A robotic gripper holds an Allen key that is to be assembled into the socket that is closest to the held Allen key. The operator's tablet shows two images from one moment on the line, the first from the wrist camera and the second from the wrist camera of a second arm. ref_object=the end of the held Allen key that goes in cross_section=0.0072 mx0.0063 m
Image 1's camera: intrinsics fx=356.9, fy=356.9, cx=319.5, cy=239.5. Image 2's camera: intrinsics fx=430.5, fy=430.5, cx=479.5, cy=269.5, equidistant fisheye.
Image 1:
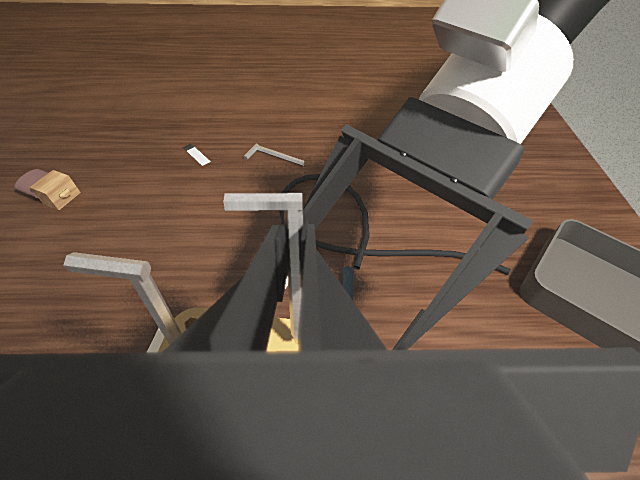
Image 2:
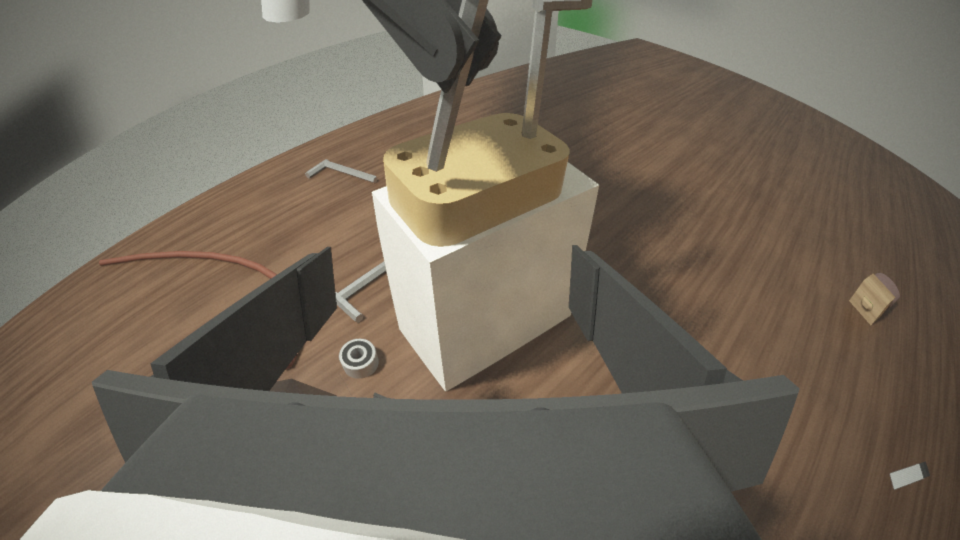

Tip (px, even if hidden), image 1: (298, 334)
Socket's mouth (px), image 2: (438, 188)
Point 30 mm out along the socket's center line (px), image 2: (436, 120)
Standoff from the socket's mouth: 9.0 mm
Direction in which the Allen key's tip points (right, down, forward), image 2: [-0.23, 0.51, 0.83]
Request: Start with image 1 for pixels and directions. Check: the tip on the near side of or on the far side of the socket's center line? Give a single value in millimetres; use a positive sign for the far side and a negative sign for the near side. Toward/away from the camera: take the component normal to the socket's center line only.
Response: -2.6
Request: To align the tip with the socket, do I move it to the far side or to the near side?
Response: Far side
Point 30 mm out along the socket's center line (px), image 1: (299, 306)
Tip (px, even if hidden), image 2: (434, 165)
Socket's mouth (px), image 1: (300, 338)
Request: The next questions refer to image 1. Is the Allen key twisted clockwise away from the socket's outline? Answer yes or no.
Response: No
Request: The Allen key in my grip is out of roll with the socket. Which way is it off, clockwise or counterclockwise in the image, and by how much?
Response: Counterclockwise, by 8°.
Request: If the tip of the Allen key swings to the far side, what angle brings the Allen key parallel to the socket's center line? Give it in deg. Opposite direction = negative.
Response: 15
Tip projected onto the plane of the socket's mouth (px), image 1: (298, 343)
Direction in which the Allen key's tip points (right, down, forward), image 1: [0.00, 0.84, 0.54]
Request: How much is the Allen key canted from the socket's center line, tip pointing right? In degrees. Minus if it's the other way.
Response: 0
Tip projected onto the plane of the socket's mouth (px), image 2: (435, 184)
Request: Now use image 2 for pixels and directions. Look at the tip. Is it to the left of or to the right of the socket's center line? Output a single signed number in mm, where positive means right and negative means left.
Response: -1.0
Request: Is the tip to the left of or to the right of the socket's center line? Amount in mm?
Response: Left, 1.0 mm
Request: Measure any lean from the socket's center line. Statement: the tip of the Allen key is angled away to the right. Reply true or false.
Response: false
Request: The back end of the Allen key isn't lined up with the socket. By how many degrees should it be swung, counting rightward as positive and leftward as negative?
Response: -10°
